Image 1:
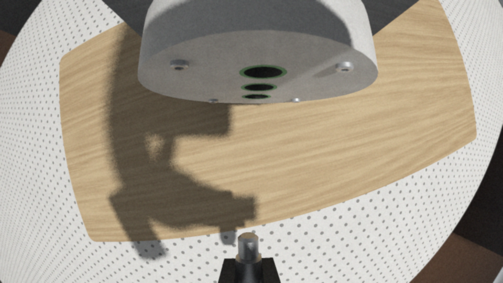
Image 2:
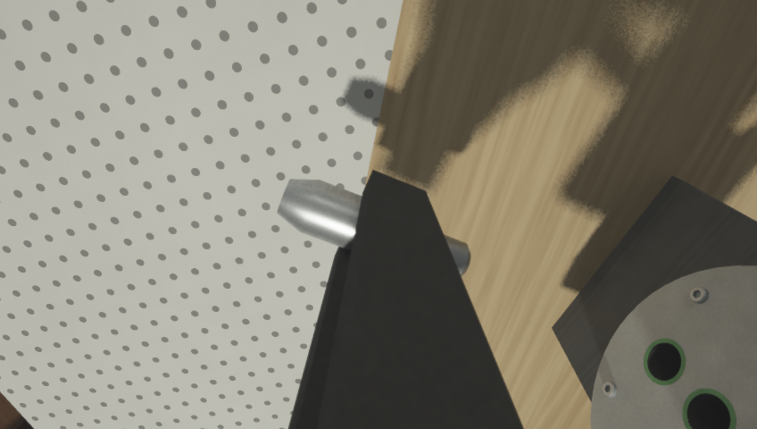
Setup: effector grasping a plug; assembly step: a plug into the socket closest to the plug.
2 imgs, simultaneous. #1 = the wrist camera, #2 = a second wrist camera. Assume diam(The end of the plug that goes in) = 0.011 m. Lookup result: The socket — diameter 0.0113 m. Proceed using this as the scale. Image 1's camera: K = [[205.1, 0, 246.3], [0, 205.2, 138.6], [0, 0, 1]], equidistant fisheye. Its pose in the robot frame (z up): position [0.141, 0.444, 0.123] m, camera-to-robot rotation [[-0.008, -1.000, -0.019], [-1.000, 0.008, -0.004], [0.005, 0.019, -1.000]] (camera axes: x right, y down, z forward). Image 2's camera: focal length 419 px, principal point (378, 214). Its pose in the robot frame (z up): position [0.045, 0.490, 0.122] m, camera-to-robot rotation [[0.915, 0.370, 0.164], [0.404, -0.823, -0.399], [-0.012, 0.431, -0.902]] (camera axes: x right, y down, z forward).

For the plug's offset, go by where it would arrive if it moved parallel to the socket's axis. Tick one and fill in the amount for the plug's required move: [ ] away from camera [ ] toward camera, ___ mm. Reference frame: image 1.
Toward camera, 2.2 mm
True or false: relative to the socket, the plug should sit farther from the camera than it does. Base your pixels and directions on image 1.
False
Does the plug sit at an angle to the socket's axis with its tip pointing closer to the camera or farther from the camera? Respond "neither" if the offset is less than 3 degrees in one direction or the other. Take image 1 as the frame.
neither
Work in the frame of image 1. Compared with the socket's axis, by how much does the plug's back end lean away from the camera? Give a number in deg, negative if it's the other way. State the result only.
-1
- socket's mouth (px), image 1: (256, 96)
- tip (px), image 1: (248, 235)
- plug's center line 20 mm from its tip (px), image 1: (248, 265)
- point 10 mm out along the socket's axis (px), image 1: (256, 117)
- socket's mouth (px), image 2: (663, 361)
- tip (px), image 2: (463, 263)
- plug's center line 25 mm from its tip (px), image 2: (378, 231)
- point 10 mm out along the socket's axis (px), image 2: (636, 350)
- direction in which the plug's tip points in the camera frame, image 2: [0.92, 0.35, 0.17]
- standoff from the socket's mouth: 69.7 mm
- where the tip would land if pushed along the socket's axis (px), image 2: (668, 345)
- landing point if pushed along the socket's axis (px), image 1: (247, 97)
